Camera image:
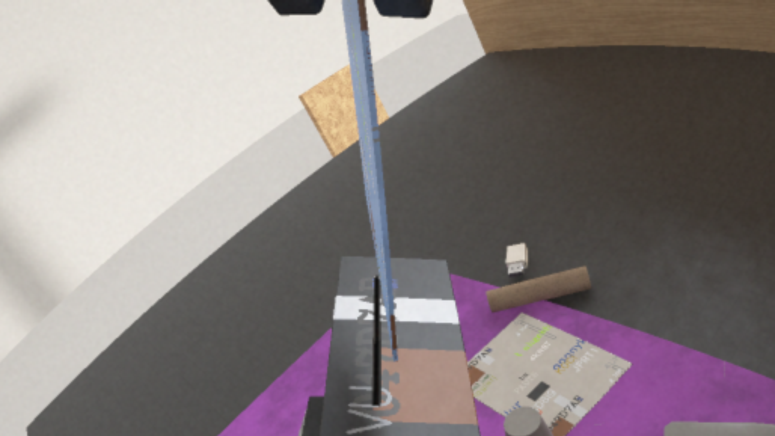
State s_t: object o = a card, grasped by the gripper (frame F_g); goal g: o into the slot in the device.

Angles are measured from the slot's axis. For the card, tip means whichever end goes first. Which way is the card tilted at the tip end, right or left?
Right

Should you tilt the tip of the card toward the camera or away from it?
toward

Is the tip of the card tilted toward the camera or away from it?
away

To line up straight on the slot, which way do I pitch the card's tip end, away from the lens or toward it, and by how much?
Toward the lens, 16°

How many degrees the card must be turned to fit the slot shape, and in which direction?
6° clockwise

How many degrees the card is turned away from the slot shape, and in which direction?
6° counterclockwise
